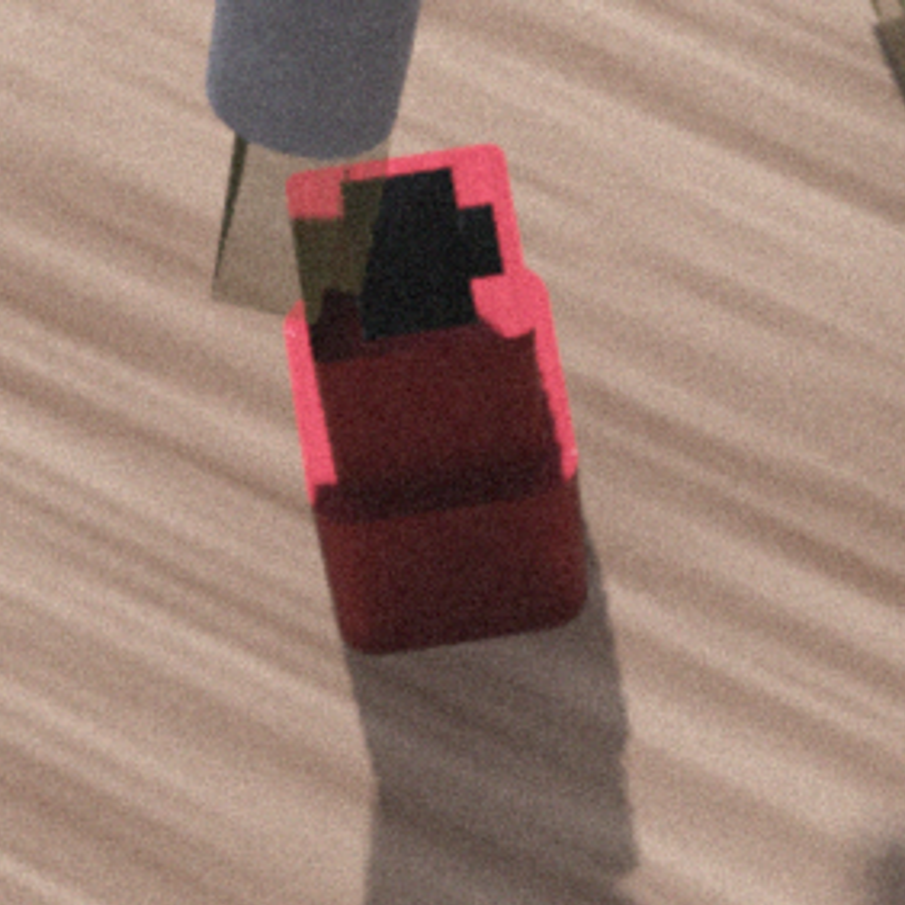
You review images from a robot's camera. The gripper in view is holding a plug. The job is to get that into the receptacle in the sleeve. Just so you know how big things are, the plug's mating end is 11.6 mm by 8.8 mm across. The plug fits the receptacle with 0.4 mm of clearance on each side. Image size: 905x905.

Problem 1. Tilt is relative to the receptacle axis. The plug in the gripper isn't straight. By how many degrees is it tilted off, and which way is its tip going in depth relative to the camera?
8°, tip toward the camera

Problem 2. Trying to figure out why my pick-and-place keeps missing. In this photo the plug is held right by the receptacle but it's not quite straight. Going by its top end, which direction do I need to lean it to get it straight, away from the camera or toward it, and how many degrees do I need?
Toward the camera, 8°

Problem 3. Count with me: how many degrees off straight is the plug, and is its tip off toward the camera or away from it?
8 degrees, toward the camera.

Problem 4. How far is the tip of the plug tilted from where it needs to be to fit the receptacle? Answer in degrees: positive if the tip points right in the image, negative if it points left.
-15°

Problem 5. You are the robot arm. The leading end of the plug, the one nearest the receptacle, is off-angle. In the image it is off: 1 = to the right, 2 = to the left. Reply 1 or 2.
2

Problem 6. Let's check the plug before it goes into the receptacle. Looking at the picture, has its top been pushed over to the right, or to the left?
Right

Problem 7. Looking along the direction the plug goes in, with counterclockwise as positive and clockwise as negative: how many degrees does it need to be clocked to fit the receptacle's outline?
17°

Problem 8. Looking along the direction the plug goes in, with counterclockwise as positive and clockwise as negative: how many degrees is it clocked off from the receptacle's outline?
-17°

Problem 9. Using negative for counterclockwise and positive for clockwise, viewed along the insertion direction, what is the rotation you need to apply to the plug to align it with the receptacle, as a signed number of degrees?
-17°

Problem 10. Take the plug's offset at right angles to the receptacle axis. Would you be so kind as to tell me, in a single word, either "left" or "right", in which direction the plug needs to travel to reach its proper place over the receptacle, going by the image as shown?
right

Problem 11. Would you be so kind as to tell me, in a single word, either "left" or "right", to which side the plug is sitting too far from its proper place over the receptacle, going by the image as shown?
left
